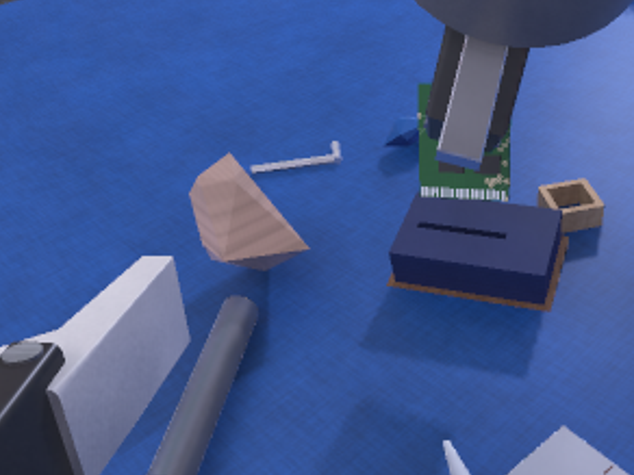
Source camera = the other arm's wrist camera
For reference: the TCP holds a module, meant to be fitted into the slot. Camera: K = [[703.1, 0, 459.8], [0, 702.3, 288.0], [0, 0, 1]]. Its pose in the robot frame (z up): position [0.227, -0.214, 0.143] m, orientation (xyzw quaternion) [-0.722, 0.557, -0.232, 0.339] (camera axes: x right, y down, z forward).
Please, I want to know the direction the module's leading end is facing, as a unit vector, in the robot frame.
[-0.39, -0.08, -0.92]
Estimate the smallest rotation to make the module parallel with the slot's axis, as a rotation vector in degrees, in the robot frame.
[5, -31, 1]
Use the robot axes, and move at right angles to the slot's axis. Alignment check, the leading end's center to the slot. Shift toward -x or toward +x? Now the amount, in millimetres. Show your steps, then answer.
Move to the right ≈ -2.3 mm, along [0.33, -0.94, 0.04]
Move further from the camera ≈ 0.9 mm, along [0.94, 0.33, 0.13]
x: -2.3 × 0.33 + 0.9 × 0.94 = 0.1 mm
Answer: +x, 0.1 mm
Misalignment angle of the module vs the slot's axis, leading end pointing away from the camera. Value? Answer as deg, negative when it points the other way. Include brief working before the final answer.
If it were straight, the module would be seen about 48° from end-on
It's seen about 79° from end-on
Its rear end leans 79 - 48 = 31° further from the camera, so its leading end points nearer to the camera
Answer: -31
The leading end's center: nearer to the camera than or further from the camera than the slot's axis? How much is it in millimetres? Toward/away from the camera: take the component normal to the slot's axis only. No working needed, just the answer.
Nearer, 0.9 mm
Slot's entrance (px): (461, 230)
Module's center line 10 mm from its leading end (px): (463, 172)
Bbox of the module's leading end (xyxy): [419, 196, 509, 201]
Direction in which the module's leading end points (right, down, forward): [0.00, 0.95, 0.31]
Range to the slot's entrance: 28.3 cm
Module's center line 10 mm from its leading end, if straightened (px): (462, 178)
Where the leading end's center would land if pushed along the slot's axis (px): (467, 231)
